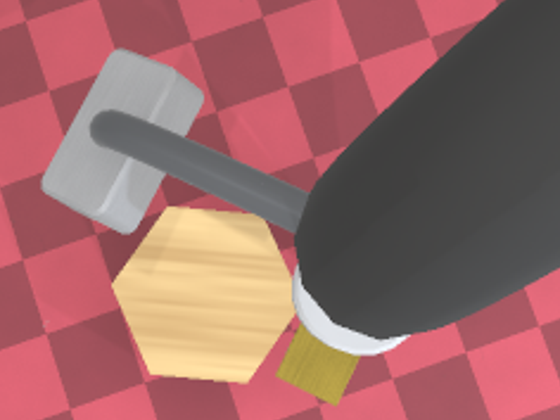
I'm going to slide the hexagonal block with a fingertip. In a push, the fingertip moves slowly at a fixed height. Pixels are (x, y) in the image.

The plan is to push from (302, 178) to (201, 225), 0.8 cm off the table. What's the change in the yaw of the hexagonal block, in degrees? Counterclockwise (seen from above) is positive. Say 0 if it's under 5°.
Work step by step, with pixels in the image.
In the image, it goes mostly left.
The center of mass is at (209, 295).
The push's line passes above the center of mass.
Pushing left, above the center of mass, turns it counterclockwise.
Answer: 27
